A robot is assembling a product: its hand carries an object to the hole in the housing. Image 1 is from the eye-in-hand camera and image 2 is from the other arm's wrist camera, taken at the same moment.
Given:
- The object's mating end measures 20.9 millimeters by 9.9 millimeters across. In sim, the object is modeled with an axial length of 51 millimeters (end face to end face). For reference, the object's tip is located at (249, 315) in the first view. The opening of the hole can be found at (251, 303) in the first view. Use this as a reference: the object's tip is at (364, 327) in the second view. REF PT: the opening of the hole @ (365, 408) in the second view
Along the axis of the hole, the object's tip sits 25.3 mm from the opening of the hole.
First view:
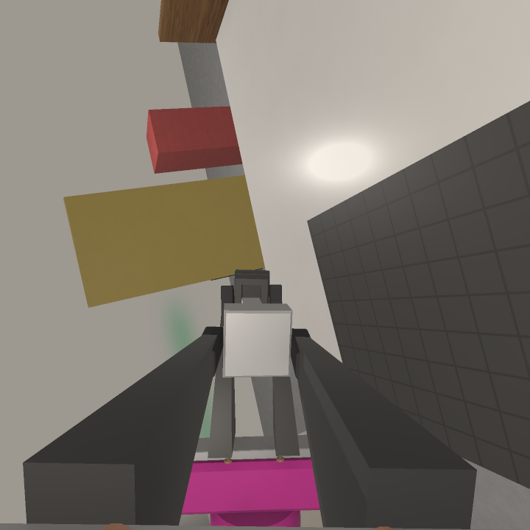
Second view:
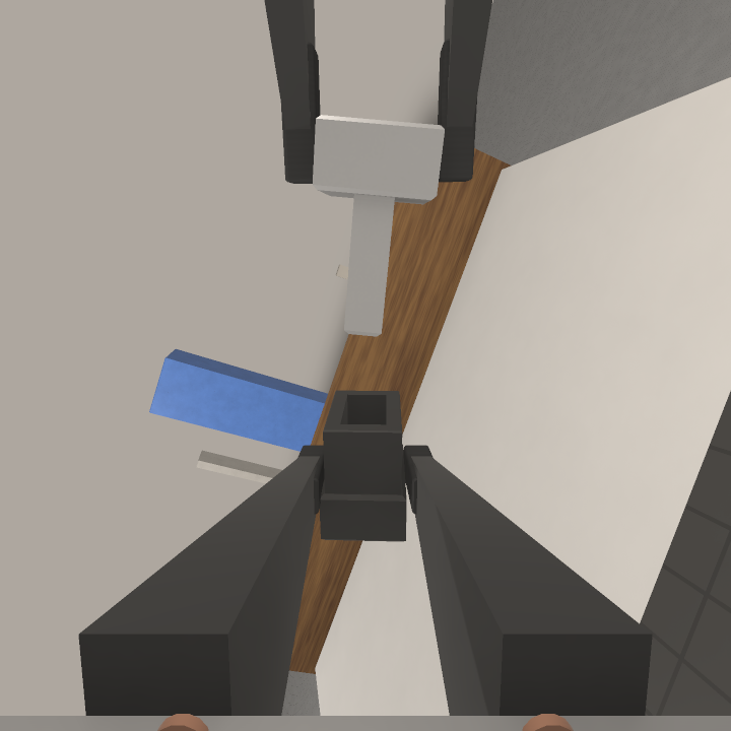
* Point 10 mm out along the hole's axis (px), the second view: (364, 377)
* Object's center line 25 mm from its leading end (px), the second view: (372, 237)
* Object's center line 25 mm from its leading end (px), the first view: (253, 327)
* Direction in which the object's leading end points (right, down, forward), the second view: [-0.09, 0.95, 0.29]
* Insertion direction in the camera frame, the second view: [0.01, 0.96, 0.29]
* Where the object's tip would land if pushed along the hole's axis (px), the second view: (364, 410)

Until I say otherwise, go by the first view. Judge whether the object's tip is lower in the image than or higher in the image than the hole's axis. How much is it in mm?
1.5 mm lower
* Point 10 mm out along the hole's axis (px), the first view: (250, 306)
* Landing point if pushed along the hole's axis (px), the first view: (250, 305)

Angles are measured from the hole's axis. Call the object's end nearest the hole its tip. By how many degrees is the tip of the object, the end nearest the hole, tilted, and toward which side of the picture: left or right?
5° to the left
